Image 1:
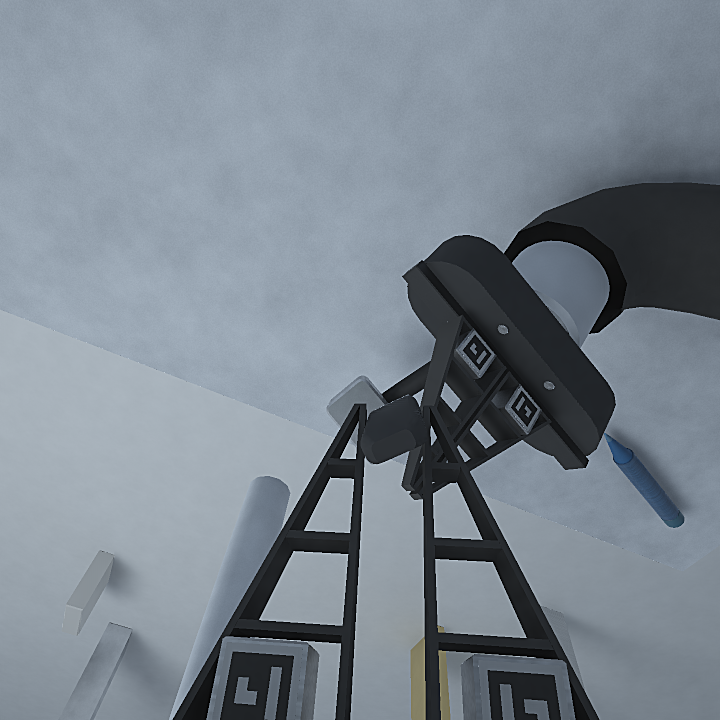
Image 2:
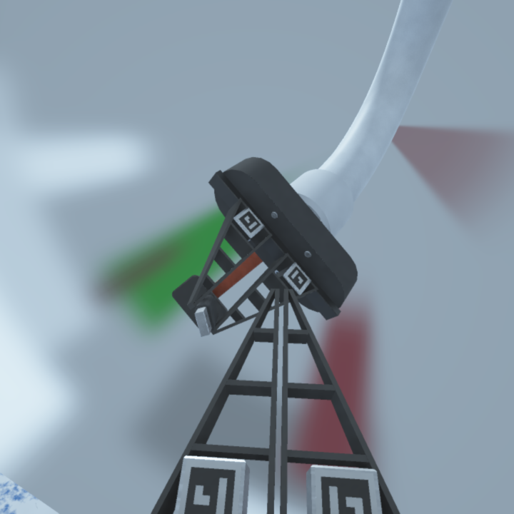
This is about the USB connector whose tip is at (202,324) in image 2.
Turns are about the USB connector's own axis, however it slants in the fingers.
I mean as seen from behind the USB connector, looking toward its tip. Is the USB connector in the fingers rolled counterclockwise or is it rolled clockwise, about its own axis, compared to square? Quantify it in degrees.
Counterclockwise, 26°
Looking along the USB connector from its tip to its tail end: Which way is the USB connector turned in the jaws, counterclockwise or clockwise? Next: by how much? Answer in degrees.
Clockwise, 26°
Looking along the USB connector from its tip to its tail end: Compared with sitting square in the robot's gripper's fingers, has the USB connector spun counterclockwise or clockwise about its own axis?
Clockwise
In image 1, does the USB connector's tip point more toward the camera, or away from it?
Away
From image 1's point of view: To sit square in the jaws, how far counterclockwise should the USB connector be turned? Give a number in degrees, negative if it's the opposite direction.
-26
